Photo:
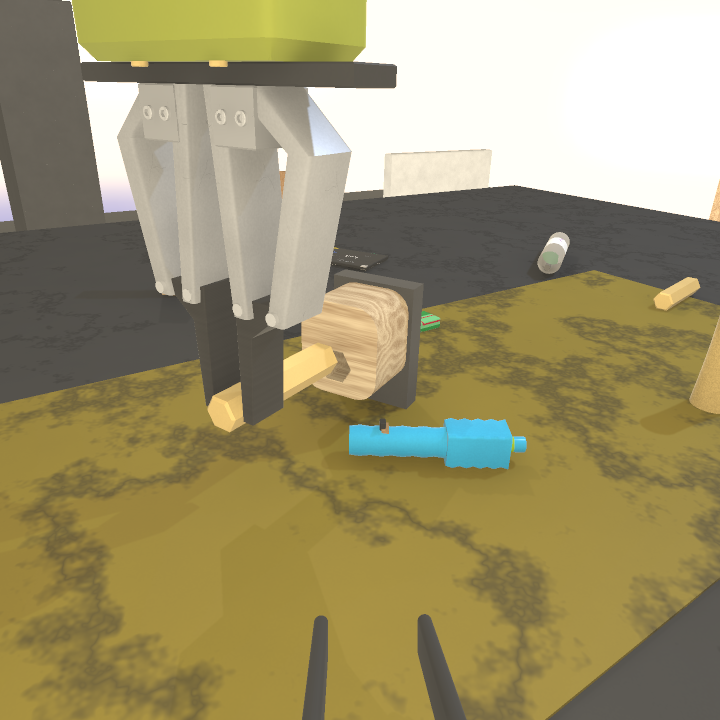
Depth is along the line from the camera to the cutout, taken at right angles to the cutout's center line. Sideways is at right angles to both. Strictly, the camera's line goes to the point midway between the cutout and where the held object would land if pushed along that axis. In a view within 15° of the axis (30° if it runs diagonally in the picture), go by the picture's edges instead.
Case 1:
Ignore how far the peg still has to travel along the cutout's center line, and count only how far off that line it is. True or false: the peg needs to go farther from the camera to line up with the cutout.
True
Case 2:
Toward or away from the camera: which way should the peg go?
Away from the camera
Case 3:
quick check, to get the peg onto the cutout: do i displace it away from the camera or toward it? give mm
away from the camera, 4.8 mm
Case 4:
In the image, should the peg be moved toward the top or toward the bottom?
Bottom
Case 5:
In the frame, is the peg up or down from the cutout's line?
It's up from the line in the frame.
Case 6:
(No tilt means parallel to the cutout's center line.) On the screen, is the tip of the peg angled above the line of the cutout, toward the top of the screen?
No
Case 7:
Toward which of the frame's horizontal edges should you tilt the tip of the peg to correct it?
Toward the top edge
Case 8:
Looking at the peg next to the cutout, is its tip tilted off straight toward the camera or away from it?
Its tip is tilted off toward the camera.
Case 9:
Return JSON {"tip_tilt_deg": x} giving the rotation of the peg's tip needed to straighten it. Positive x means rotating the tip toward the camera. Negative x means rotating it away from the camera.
{"tip_tilt_deg": -4}
